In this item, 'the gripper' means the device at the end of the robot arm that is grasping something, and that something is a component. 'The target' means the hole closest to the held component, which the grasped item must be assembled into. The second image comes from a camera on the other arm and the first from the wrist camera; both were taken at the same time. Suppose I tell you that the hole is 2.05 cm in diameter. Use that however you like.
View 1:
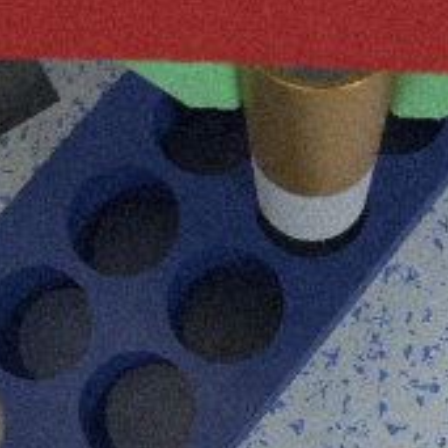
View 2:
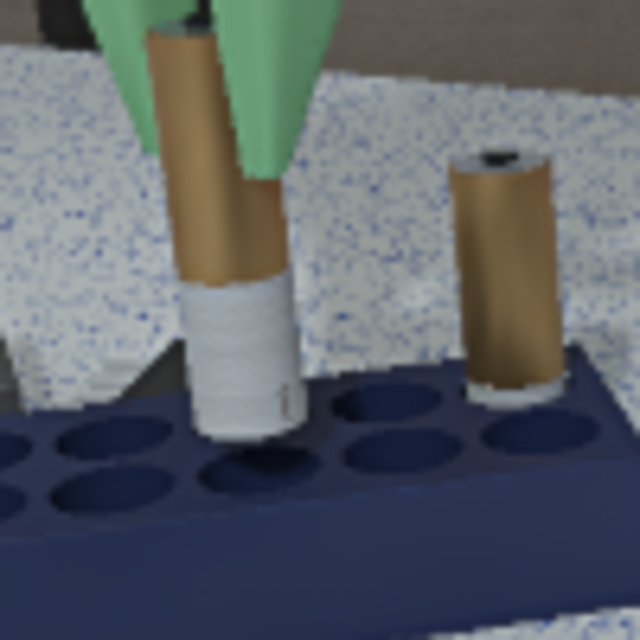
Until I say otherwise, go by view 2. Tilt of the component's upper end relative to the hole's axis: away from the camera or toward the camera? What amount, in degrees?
0°

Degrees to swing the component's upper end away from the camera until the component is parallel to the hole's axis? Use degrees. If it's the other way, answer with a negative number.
0

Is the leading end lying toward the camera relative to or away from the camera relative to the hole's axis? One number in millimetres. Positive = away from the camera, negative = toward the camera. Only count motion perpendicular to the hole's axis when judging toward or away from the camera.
0

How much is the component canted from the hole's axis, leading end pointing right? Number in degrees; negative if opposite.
0

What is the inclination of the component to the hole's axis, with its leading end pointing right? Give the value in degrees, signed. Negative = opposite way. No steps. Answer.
0

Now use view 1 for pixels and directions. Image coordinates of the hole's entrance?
[311, 200]

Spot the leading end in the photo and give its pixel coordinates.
[312, 187]

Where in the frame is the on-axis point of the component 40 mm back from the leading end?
[316, 98]

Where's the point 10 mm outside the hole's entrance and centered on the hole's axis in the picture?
[312, 184]

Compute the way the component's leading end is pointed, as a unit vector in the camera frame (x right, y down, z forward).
[0.02, 0.25, 0.97]

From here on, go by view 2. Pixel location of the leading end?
[252, 420]

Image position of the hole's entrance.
[259, 469]

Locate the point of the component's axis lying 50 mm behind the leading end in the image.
[215, 120]

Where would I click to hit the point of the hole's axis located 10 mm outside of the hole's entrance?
[252, 413]

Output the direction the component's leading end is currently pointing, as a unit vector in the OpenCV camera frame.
[0.05, 0.94, 0.35]

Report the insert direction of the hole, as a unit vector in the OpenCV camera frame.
[0.05, 0.93, 0.35]

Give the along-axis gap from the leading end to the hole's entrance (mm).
9 mm

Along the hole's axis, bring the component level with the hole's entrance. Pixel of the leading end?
[258, 469]

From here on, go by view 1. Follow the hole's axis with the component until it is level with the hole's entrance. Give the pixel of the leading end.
[311, 201]

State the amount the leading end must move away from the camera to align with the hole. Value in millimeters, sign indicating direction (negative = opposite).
0

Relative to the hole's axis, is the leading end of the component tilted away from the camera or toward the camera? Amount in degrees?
0°
